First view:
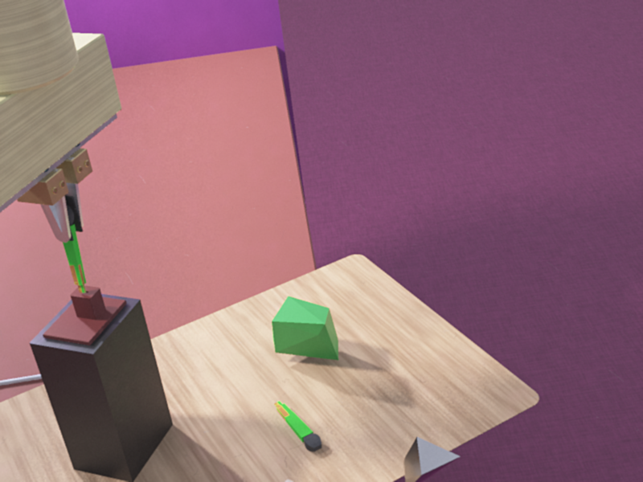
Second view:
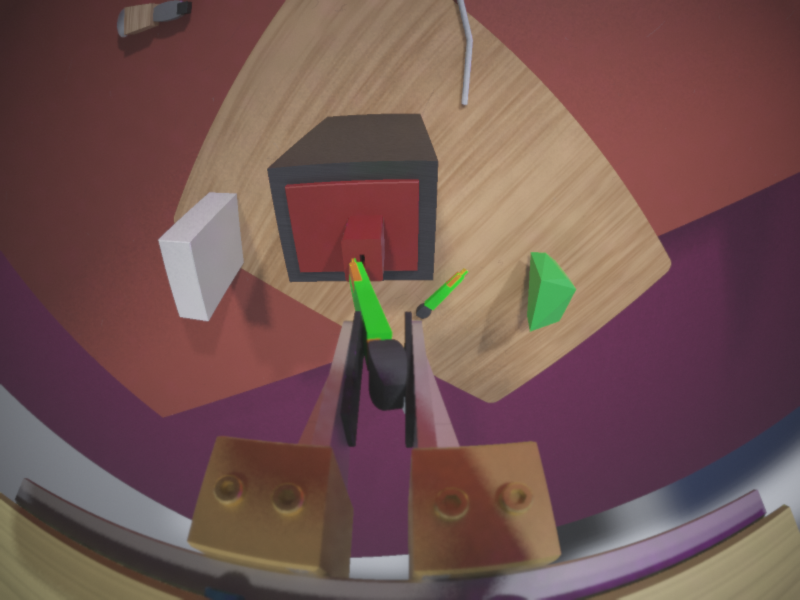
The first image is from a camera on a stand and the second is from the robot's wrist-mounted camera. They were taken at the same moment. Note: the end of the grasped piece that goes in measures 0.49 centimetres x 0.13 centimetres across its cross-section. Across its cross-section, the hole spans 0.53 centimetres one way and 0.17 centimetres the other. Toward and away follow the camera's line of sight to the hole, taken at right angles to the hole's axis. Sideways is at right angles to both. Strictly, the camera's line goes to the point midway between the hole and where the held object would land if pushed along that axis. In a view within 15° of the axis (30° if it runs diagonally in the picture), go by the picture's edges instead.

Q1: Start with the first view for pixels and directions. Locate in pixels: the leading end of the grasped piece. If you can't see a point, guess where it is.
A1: [82, 292]
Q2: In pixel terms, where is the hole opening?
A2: [85, 291]
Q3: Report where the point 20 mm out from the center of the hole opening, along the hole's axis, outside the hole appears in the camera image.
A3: [77, 266]
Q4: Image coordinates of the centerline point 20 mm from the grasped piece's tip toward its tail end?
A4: [75, 264]
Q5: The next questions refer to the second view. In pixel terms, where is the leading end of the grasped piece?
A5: [353, 265]
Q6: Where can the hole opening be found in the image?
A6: [362, 261]
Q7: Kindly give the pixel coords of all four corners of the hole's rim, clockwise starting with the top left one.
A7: [359, 254], [364, 254], [365, 268], [360, 268]
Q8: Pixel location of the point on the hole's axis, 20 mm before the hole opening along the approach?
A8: [356, 299]
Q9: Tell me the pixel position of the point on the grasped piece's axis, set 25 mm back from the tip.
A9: [364, 302]
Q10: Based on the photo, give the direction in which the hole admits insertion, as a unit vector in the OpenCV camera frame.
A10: [0.00, -0.62, 0.79]
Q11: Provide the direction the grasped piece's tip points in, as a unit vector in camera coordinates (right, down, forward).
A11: [-0.23, -0.48, 0.85]
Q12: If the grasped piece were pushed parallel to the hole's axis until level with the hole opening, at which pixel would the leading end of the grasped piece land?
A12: [353, 262]
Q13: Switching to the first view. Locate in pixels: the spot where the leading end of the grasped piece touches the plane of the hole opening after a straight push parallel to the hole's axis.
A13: [83, 294]
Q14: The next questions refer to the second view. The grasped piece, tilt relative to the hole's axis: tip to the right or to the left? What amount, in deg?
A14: left, 11.2°
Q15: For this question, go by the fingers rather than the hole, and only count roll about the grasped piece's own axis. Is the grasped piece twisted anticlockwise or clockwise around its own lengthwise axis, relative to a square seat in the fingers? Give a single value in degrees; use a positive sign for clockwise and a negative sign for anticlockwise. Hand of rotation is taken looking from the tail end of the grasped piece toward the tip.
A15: 3.4
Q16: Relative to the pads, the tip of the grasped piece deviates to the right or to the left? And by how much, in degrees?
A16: left, 13.5°
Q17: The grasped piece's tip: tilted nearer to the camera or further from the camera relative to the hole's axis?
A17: further
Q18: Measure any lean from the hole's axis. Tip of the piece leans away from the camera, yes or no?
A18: Yes
